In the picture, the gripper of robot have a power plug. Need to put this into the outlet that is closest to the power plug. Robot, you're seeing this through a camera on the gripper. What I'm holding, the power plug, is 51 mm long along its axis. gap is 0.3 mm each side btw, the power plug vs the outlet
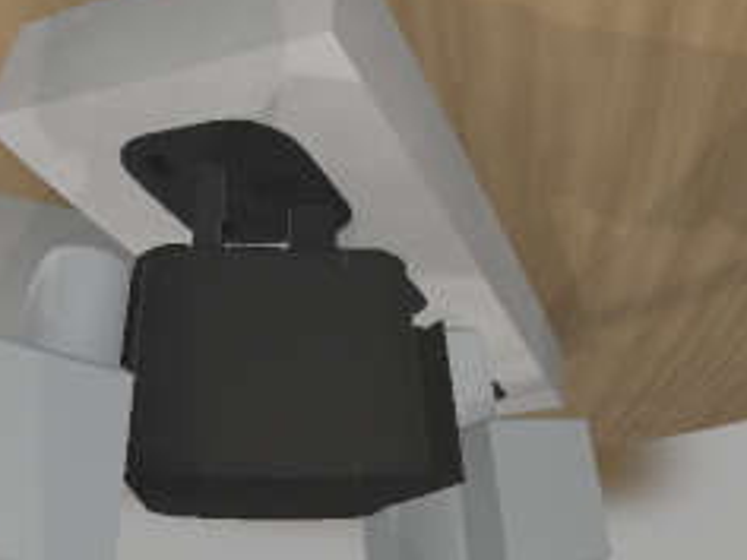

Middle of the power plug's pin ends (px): [268, 211]
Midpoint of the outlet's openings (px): [237, 192]
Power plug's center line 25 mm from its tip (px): [267, 342]
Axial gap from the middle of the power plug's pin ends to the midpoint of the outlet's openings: 3.8 mm
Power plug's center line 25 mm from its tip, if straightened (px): [247, 344]
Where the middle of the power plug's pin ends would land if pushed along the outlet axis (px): [270, 193]

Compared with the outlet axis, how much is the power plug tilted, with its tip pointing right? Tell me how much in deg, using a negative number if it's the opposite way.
-7

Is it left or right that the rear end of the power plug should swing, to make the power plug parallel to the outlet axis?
Left

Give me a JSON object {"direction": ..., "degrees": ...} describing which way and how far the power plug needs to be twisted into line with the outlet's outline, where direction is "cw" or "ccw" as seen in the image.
{"direction": "ccw", "degrees": 30}

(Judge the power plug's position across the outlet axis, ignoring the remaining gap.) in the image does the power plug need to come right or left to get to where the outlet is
left

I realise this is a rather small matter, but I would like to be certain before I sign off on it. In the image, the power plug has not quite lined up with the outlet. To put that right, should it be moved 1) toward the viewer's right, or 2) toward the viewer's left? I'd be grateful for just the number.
2

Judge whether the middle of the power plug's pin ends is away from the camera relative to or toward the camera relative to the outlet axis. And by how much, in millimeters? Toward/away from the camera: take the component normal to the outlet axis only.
Toward, 1.6 mm

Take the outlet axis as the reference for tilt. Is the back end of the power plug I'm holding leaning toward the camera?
Yes.

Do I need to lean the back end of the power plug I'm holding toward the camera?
No.
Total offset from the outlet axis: 6.0 mm
